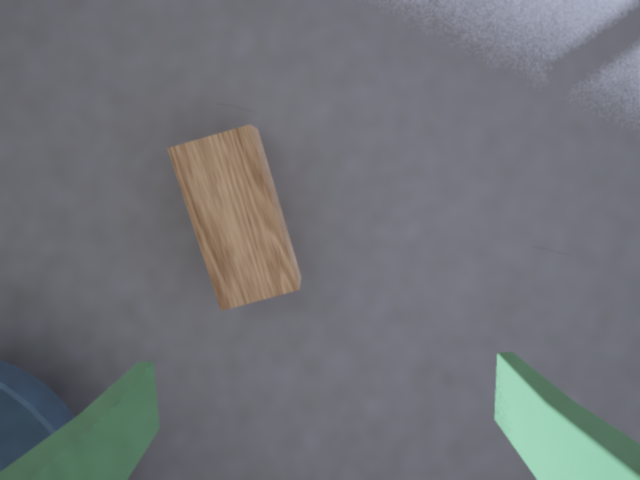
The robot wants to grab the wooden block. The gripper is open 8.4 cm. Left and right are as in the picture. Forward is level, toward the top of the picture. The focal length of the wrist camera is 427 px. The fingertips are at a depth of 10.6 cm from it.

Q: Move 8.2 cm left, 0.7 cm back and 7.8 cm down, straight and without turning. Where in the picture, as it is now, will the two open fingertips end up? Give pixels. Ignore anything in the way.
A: (34, 315) and (229, 310)

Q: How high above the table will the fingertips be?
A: 6.8 cm

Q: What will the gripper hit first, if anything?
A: Nothing

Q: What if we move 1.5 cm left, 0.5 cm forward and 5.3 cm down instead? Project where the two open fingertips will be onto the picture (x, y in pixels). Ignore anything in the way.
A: (168, 306) and (396, 300)
